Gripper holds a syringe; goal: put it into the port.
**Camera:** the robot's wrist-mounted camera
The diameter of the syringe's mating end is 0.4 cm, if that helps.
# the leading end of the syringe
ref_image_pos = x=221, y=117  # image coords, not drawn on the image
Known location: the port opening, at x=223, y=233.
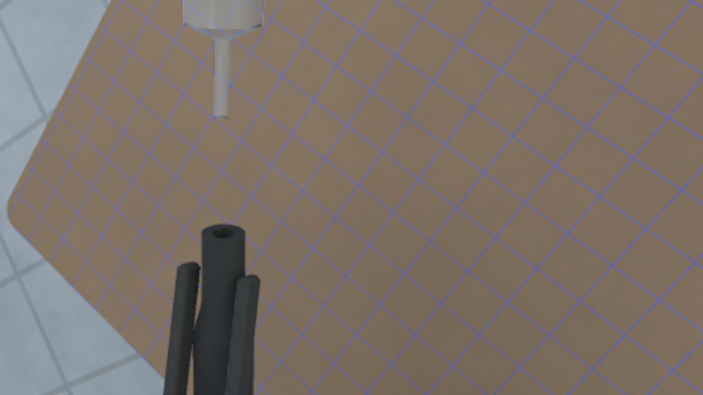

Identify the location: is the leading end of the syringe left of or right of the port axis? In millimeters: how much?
left, 0.5 mm
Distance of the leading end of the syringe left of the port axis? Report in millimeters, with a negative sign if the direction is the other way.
0.5
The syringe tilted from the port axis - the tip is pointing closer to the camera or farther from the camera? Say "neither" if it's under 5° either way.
neither
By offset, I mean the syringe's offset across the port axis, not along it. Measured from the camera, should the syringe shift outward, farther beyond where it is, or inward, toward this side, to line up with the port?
Outward
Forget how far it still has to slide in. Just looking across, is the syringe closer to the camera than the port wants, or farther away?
closer
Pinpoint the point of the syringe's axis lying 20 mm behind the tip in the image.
x=223, y=28
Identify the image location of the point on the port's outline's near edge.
x=223, y=238
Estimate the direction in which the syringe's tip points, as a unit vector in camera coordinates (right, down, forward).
[-0.02, 0.98, 0.19]
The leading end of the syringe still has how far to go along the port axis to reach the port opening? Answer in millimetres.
42.7 mm
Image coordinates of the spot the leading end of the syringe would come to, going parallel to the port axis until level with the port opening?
x=221, y=289
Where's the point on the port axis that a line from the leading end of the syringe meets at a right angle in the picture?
x=223, y=84
